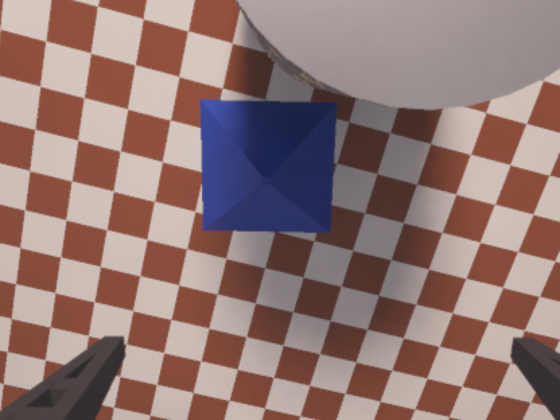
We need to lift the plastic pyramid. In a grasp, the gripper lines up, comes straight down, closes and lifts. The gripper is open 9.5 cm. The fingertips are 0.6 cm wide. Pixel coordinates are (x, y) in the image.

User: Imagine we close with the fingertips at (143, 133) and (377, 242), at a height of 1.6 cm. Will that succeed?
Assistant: No
